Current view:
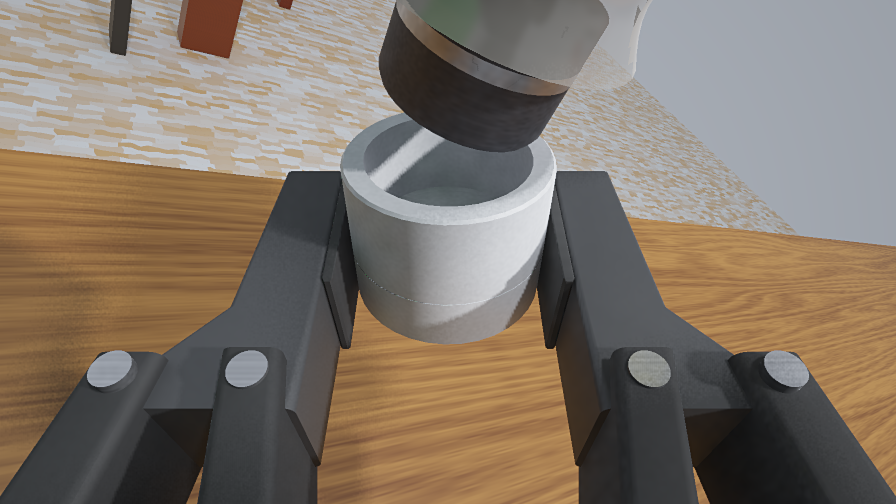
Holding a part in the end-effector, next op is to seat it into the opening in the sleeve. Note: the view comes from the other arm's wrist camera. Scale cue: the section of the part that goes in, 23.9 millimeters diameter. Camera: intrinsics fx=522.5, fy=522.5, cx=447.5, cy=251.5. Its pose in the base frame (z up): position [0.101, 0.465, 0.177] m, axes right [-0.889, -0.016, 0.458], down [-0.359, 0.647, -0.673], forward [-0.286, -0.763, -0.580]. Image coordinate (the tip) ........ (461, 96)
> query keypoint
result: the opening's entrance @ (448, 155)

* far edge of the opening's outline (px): (449, 115)
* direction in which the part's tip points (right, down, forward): [-0.36, 0.63, 0.68]
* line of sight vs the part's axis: 62 deg
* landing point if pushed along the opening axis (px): (460, 151)
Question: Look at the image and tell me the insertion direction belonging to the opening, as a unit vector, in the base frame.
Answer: [-0.45, -0.03, -0.89]
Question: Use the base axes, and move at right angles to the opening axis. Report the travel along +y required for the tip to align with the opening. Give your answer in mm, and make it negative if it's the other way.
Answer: 1.3
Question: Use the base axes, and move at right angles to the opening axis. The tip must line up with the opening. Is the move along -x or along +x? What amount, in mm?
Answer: 1.5 mm +x
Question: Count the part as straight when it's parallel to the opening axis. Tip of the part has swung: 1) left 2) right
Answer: 1
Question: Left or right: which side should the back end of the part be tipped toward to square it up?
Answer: Left
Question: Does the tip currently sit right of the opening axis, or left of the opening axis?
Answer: right
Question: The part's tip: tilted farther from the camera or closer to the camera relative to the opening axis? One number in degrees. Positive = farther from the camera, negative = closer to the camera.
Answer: 5
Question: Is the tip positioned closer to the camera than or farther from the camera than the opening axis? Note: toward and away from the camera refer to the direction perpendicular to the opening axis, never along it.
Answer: farther
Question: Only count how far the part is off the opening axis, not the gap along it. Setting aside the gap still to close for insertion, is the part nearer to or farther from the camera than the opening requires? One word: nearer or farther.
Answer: farther
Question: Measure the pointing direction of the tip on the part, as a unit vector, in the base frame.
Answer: [-0.10, -0.11, -0.99]
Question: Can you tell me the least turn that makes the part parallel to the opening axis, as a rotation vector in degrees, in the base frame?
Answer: [4, 21, -3]
